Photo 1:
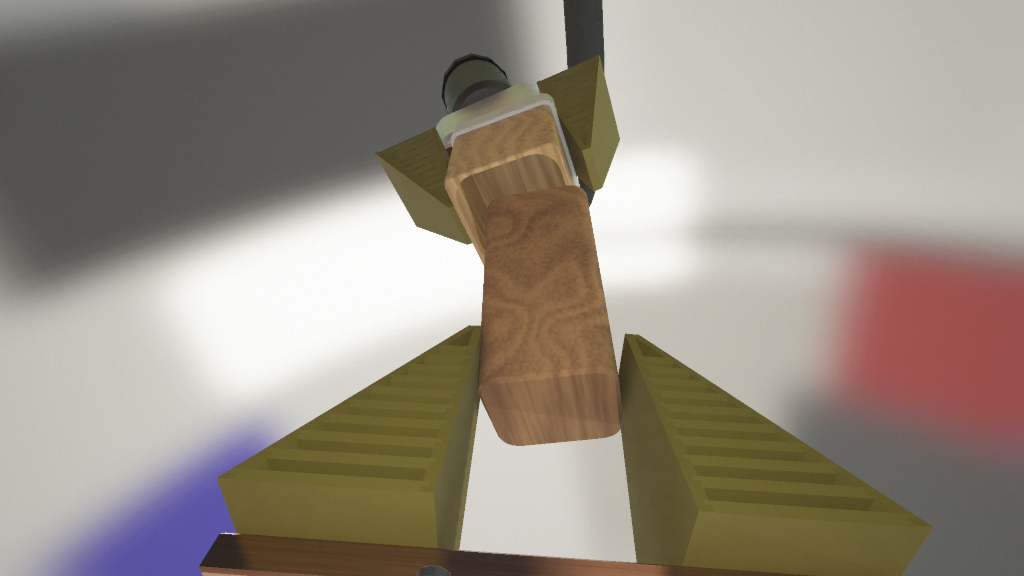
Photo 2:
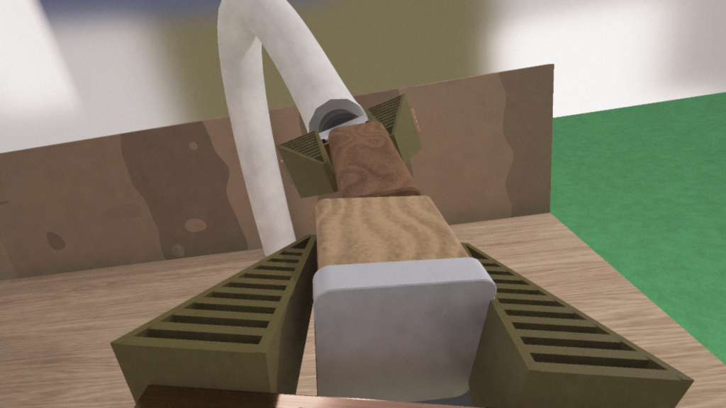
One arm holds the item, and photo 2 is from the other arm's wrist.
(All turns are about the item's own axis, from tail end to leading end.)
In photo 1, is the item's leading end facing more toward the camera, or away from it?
Away

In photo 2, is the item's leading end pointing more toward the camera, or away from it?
Toward

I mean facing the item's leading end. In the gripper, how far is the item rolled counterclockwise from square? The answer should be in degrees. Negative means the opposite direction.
-12
